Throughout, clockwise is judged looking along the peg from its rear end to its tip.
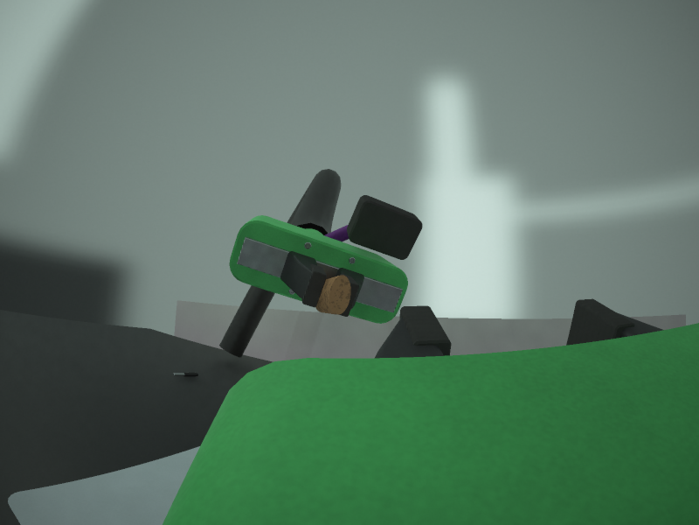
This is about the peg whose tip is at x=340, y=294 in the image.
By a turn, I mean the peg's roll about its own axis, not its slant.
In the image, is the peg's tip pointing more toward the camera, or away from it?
toward
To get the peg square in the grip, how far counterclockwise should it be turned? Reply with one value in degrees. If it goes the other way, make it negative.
6.9
